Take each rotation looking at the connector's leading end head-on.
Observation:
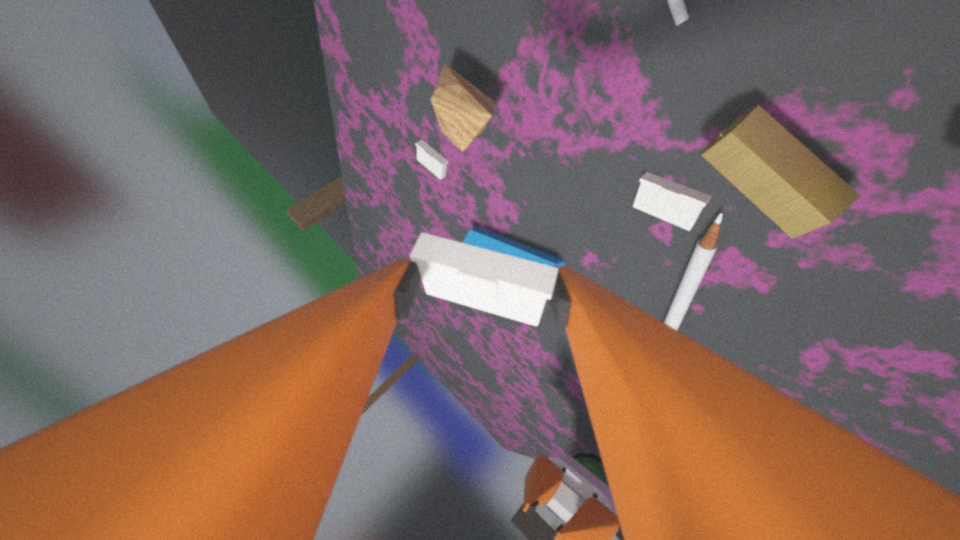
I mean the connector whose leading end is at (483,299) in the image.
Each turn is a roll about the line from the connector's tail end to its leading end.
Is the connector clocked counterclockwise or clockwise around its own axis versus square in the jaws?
Counterclockwise
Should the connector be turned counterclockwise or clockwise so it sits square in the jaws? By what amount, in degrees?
16 degrees clockwise
